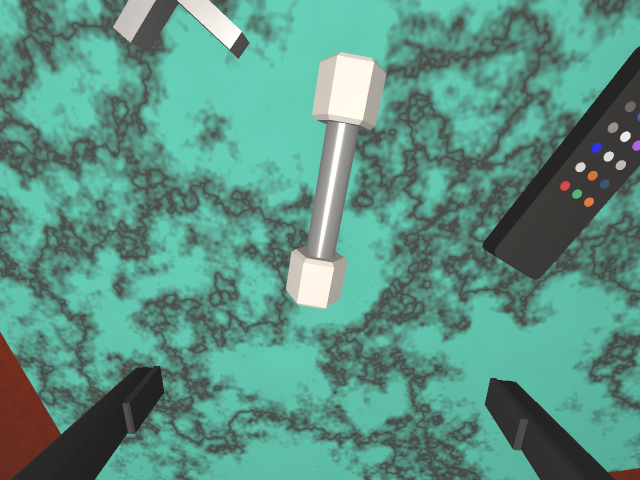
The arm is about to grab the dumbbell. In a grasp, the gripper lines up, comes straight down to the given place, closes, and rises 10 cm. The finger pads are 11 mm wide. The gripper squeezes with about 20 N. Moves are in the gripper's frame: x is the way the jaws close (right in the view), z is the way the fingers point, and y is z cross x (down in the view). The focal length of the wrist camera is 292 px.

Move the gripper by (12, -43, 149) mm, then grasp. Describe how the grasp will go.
It's held firmly, and lifts cleanly.
